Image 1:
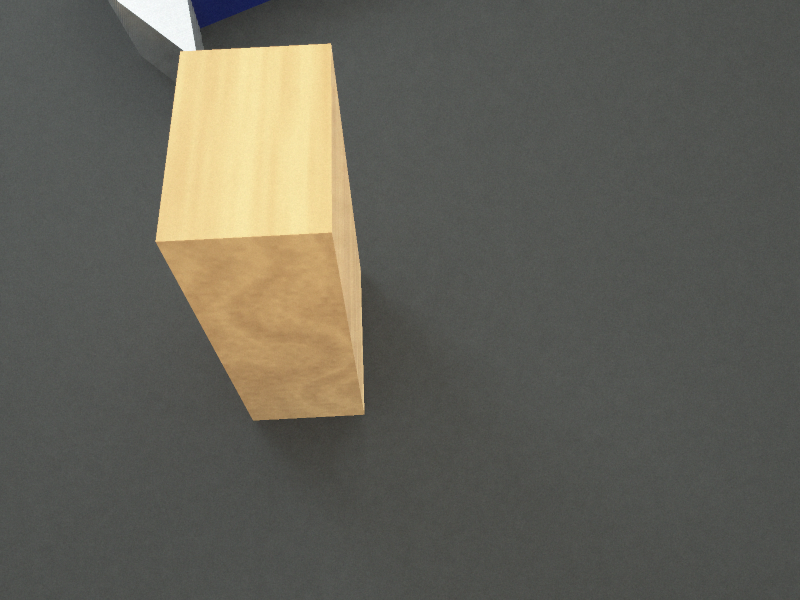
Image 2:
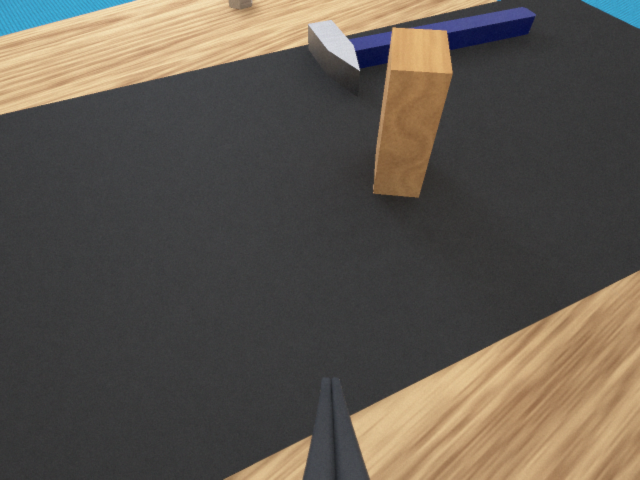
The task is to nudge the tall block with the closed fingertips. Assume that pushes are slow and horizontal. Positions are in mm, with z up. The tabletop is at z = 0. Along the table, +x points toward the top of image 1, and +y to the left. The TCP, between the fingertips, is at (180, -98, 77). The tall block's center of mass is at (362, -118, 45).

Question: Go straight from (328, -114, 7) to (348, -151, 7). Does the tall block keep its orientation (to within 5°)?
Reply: No.
